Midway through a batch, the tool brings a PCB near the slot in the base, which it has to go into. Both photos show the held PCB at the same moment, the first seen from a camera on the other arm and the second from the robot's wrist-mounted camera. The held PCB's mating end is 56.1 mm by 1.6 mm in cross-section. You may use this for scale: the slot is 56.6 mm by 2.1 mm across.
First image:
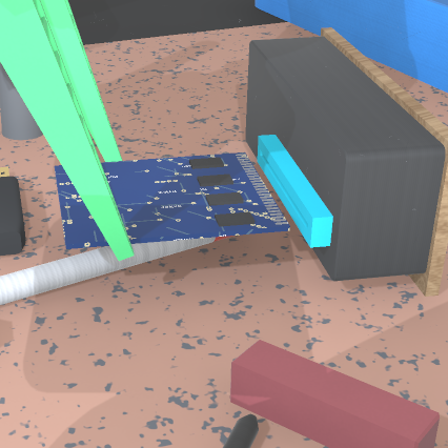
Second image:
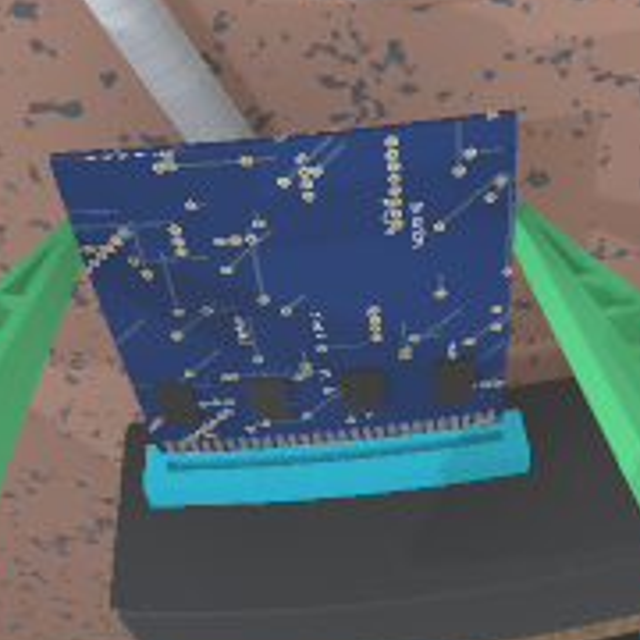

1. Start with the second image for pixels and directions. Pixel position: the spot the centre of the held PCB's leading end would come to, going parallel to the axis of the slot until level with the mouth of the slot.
(333, 456)
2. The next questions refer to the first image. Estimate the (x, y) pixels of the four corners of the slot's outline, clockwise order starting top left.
(260, 150), (307, 223), (307, 229), (260, 155)
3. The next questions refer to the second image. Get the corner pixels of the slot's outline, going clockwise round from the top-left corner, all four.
(169, 460), (499, 430), (501, 440), (168, 470)
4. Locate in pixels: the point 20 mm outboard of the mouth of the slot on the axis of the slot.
(322, 390)
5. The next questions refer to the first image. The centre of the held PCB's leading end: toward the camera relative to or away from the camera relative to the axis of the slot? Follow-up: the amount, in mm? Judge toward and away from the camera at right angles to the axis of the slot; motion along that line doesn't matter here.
Toward, 0.1 mm
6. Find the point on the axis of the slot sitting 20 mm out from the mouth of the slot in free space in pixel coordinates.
(220, 191)
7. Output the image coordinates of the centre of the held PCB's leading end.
(266, 188)
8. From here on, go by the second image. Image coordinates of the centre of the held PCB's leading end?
(330, 440)
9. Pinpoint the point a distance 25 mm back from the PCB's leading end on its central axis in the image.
(314, 351)
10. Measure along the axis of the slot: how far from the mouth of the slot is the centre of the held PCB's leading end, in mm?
5.3 mm
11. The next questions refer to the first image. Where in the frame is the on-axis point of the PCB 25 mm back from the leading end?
(188, 194)
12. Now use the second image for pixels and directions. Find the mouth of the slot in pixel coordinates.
(334, 456)
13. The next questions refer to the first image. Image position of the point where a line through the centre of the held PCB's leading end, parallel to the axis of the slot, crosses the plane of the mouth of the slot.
(282, 187)
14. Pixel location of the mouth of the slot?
(282, 186)
